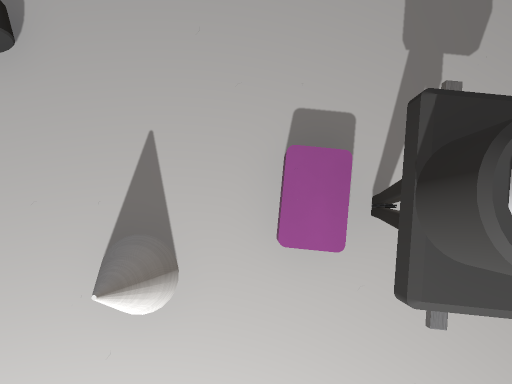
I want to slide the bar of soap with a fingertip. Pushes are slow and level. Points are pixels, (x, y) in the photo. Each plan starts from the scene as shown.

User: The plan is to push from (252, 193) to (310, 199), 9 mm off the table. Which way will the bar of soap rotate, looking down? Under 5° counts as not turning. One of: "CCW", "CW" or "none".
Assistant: none

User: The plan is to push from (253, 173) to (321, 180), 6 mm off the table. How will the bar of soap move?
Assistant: It slides, and turns clockwise by about 25° (seen from above).

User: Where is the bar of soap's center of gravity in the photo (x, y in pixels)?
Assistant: (313, 198)

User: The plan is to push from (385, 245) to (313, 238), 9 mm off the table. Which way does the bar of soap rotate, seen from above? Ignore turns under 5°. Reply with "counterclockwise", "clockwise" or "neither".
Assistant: clockwise

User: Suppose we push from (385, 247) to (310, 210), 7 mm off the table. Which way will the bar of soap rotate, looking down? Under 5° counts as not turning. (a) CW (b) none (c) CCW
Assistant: a
